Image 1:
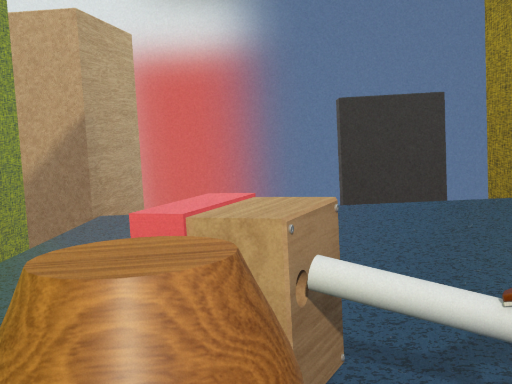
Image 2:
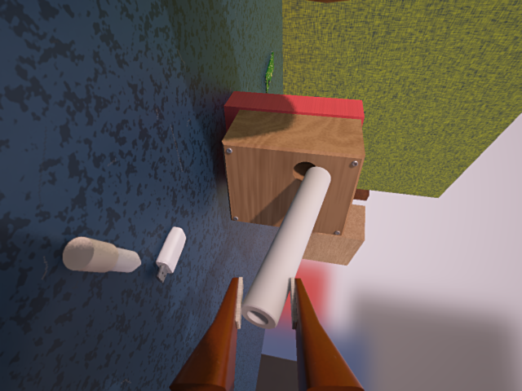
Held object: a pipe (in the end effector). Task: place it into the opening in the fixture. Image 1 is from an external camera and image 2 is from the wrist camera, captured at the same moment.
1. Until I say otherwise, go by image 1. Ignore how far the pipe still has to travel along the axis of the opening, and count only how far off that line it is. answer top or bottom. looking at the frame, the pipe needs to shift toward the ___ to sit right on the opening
bottom
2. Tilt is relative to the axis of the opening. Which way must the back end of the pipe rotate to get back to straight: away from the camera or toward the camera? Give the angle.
Toward the camera, 2°
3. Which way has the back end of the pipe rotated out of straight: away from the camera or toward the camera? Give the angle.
Away from the camera, 2°
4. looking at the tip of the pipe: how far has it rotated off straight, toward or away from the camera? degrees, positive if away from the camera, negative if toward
-2°
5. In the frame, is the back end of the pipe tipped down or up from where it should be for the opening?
down
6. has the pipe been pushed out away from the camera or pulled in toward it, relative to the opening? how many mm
pulled in toward the camera, 4.5 mm
